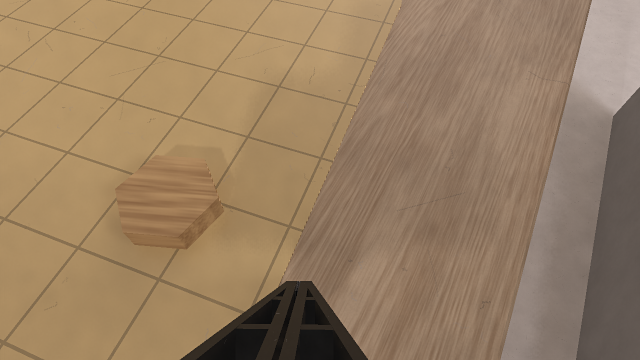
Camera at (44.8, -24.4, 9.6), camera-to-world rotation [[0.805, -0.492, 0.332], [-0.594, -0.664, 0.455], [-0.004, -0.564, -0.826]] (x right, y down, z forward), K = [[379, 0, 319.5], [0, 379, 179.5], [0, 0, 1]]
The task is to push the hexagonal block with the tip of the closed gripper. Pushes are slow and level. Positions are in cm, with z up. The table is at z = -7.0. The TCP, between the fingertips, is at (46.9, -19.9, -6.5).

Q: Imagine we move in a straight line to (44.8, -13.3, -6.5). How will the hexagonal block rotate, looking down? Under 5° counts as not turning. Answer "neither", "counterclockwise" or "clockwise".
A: neither

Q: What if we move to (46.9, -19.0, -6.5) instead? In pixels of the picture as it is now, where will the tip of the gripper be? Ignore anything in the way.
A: (287, 283)
